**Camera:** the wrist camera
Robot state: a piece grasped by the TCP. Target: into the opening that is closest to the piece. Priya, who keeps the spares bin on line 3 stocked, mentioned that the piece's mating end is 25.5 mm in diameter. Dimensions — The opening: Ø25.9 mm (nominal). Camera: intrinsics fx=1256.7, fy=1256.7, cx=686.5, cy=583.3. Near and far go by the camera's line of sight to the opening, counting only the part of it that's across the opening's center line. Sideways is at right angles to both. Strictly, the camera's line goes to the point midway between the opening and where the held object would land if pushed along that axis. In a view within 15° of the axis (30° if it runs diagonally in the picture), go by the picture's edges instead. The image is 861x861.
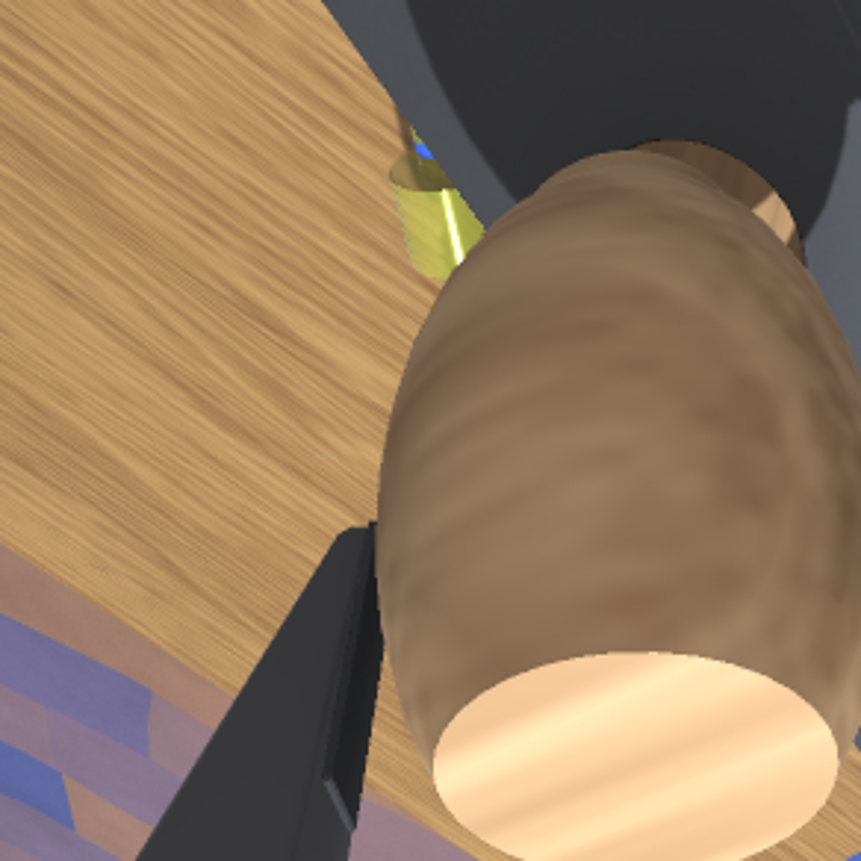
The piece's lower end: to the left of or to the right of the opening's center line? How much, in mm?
Left, 5.3 mm

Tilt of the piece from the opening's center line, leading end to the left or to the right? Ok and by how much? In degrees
Left, 20 deg
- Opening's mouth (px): [690, 254]
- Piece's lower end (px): [631, 253]
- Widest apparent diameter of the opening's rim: 236 px
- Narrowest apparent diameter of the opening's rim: 191 px
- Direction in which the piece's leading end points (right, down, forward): [-0.04, -0.75, 0.67]
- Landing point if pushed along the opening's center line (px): [647, 232]
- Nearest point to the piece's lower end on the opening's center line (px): [675, 276]
